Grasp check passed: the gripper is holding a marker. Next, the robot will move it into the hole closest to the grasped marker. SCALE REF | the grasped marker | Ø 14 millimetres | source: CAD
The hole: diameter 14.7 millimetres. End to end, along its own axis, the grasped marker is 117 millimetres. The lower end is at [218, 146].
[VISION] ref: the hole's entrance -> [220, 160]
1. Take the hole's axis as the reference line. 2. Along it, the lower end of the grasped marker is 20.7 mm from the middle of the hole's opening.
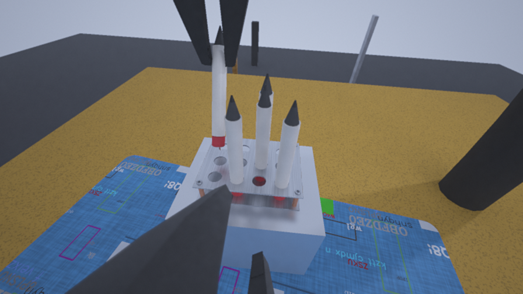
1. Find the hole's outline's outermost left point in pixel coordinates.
[213, 161]
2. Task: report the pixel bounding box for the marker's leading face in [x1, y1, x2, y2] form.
[212, 144, 224, 147]
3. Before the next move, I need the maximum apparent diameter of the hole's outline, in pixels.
13 px
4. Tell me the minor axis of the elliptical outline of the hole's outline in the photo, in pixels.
9 px
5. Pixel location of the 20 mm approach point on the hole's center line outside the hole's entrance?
[218, 147]
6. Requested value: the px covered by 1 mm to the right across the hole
0.9
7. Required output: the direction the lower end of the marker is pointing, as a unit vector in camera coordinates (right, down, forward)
[-0.06, 0.98, 0.21]
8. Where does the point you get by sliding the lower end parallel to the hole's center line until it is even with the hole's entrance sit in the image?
[220, 159]
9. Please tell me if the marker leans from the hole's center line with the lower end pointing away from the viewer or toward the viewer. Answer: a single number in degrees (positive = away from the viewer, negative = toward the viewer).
-28
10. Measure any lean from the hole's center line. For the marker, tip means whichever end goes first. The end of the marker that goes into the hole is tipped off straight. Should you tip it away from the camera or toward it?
away
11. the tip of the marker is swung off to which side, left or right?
left
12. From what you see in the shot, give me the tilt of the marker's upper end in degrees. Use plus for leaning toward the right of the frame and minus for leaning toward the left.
8°
